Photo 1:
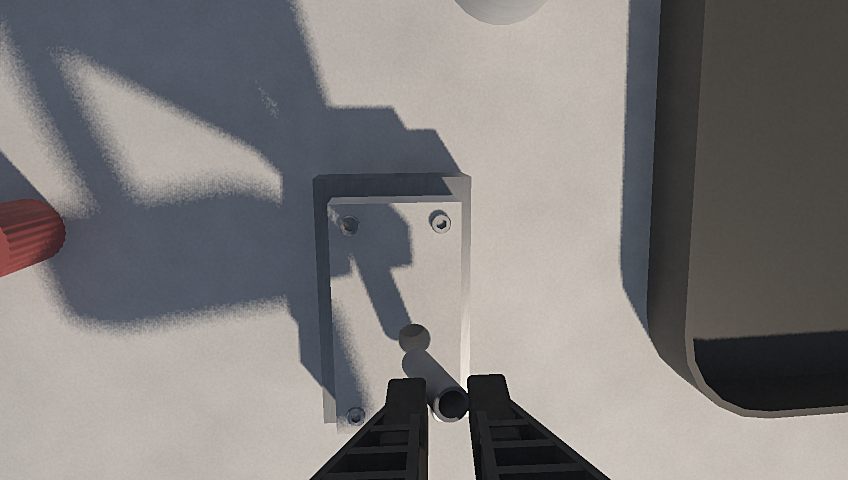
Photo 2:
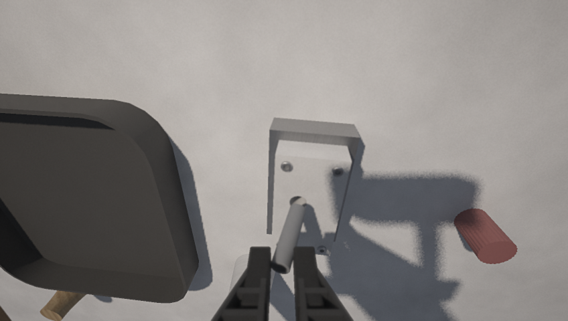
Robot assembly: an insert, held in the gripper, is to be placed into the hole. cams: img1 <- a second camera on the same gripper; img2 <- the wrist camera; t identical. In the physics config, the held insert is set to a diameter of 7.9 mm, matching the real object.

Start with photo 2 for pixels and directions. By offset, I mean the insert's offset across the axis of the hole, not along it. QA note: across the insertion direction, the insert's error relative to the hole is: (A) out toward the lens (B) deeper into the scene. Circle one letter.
A
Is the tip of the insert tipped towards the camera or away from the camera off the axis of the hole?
towards
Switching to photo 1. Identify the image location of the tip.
(416, 362)
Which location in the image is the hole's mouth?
(414, 339)
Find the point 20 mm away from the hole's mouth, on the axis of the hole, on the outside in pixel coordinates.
(419, 370)
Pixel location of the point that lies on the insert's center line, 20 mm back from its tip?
(438, 388)
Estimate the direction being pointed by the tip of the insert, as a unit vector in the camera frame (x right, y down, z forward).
[-0.25, -0.07, 0.97]
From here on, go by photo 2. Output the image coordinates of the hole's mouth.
(298, 203)
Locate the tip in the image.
(297, 209)
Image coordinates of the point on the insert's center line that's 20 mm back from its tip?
(287, 245)
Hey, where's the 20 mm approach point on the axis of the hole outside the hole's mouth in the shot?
(296, 232)
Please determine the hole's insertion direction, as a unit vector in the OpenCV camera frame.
[0.10, -0.50, 0.86]
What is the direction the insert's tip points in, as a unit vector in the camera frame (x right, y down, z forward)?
[0.28, -0.57, 0.77]
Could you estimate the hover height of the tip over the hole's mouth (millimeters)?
8.6
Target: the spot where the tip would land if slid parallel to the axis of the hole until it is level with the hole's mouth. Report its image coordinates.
(298, 198)
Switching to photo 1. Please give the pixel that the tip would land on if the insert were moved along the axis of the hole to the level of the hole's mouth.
(414, 350)
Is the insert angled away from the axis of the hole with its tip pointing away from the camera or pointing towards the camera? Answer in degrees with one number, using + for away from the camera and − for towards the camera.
5
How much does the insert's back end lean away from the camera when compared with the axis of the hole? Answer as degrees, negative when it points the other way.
-5
